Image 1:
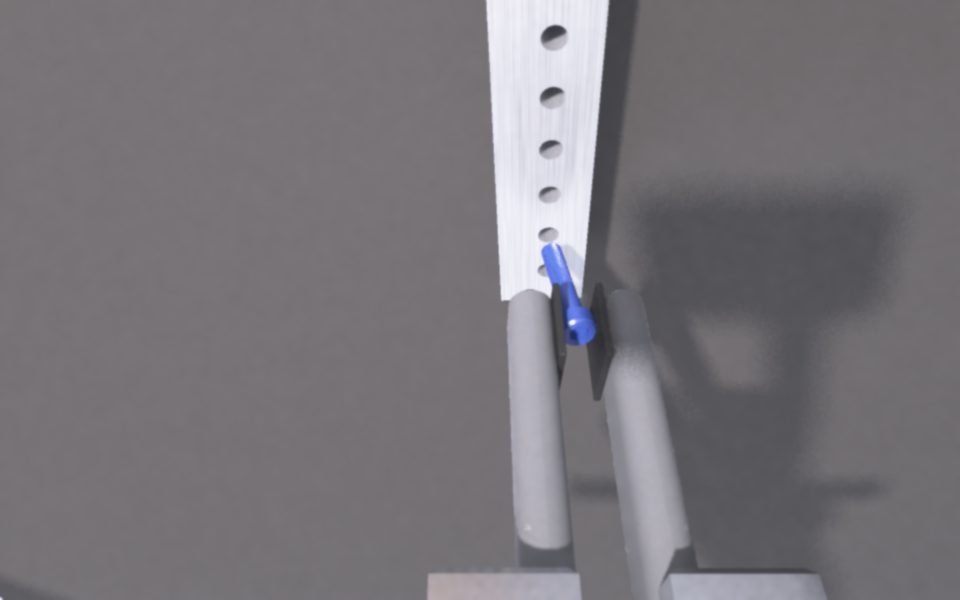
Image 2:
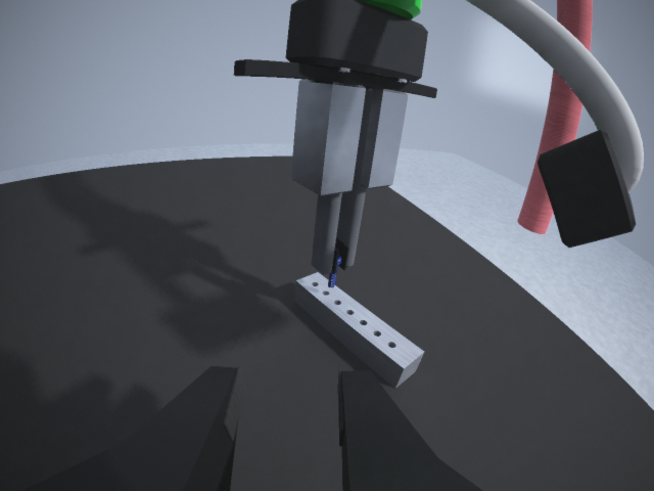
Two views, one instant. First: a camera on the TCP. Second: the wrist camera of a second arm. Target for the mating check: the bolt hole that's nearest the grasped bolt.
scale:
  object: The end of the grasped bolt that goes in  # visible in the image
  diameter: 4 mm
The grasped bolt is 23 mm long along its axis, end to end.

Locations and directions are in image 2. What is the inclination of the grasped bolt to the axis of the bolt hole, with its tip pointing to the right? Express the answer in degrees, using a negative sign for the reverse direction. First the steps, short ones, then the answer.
Tip at (331, 285)
10 mm back along its center line: (333, 273)
If it were straight, that would be at (333, 271)
The difference has a component of 0.3 px to the right
At about 1.78 px/mm, that's 0.3 / 1.78 = 0.2 mm
Its tail end leans asin(0.2 / 10) = 1° that way, so its tip points to the left
Answer: -1
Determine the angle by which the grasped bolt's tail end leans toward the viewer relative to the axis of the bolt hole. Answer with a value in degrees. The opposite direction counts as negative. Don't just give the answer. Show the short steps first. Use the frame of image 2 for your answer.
Tip at (331, 285)
10 mm back along its center line: (333, 273)
If it were straight, that would be at (333, 271)
The difference has a component of 2.0 px toward the viewer
At about 0.99 px/mm, that's 2.0 / 0.99 = 2.0 mm
Its tail end leans asin(2.0 / 10) = 12° that way, so its tip points away from the viewer
Answer: +12
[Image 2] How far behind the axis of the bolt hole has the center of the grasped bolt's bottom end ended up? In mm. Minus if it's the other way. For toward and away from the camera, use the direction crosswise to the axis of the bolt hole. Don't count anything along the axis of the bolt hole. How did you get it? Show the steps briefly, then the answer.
Image 2: tip at (331, 285), bolt hole at (326, 293)
Image 1: tip at (550, 250), bolt hole at (548, 234)
Let g be the gap along the axis, d the offset away from image 2's camera, and s the offset to the right in image 2
s ≈ 2.4 mm
In image 2 it looks 4.6 mm out along the axis: 0.79 g + 0.61 d = 4.6
In image 1 it looks 0.2 mm across the axis (right is positive): -0.78 d - 0.63 s = 0.2
Solving: g = 7.5 mm, d = -2.2 mm
Answer: -2.2
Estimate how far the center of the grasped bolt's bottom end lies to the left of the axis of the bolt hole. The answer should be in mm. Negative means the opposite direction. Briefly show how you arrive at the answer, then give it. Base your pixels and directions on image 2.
Tip at (331, 285), bolt hole at (326, 293)
Gap along the axis ≈ 7.5 mm
Pushed straight in, it lands at (329, 295)
Its miss has a component of 4.0 px to the right
Scale that way ≈ 1.67 px/mm
Offset = 4.0 / 1.67 = 2.4 mm
Answer: -2.4
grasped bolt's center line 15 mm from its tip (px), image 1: (568, 301)
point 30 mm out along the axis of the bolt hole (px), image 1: (560, 357)
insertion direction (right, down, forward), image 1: [0.00, -0.77, 0.64]
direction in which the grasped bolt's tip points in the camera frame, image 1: [-0.12, -0.65, 0.75]
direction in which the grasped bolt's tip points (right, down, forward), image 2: [-0.11, 0.75, 0.65]
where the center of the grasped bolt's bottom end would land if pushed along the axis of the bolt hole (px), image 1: (548, 223)
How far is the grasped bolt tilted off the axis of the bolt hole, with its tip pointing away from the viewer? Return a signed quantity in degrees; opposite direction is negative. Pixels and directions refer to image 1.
+8
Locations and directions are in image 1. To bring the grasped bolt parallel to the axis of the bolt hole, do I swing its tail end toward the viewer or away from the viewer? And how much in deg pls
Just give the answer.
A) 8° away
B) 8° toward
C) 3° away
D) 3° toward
A
